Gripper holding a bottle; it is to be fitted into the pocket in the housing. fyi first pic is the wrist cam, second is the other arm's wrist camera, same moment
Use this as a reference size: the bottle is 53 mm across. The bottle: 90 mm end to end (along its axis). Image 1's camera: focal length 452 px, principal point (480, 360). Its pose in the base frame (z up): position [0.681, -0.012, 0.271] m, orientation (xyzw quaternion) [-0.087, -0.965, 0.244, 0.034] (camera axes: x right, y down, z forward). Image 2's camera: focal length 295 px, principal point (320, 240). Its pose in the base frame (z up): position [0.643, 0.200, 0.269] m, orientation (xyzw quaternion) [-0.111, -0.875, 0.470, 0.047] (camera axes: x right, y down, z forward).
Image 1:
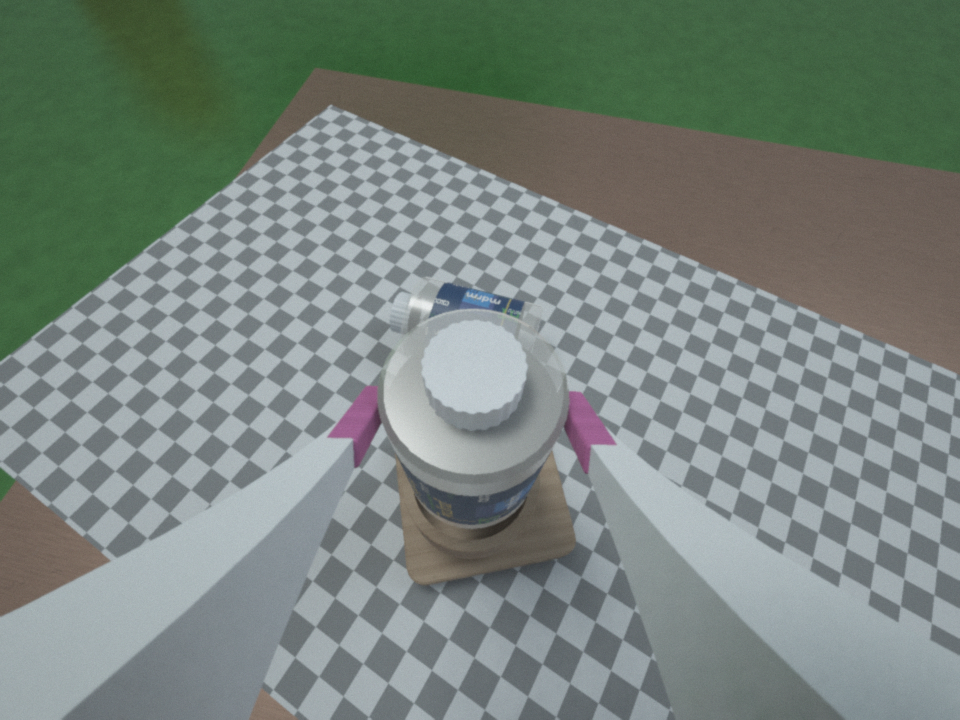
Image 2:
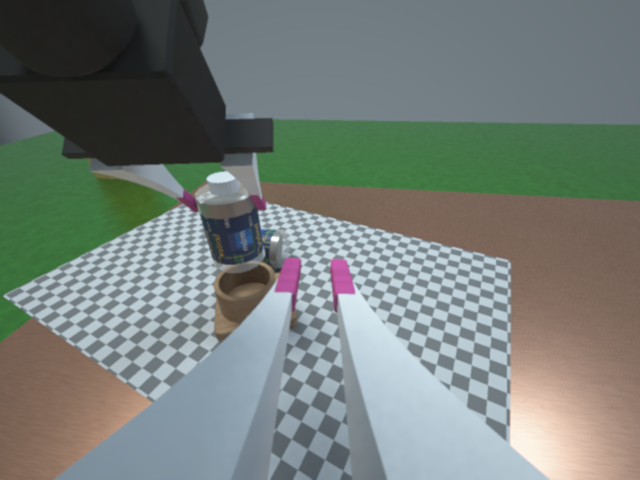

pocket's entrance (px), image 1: (471, 477)
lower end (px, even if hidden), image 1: (471, 463)
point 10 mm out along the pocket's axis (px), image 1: (471, 472)
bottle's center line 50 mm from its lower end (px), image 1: (472, 421)
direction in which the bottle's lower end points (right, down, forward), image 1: [-0.02, 0.48, 0.88]
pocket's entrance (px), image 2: (244, 278)
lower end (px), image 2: (239, 258)
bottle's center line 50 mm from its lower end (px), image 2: (230, 216)
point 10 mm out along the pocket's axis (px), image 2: (243, 272)
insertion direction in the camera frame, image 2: [0.02, 0.83, 0.55]
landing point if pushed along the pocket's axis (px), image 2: (244, 279)
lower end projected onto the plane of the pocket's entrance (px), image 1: (471, 480)
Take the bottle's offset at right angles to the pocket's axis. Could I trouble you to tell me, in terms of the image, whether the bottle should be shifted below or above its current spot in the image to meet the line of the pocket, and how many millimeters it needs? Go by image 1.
Above, 2 mm
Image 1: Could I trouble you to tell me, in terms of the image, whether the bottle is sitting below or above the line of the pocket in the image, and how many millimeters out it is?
Below, 2 mm
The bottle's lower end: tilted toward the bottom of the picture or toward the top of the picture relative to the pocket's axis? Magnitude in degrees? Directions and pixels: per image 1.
0.0°
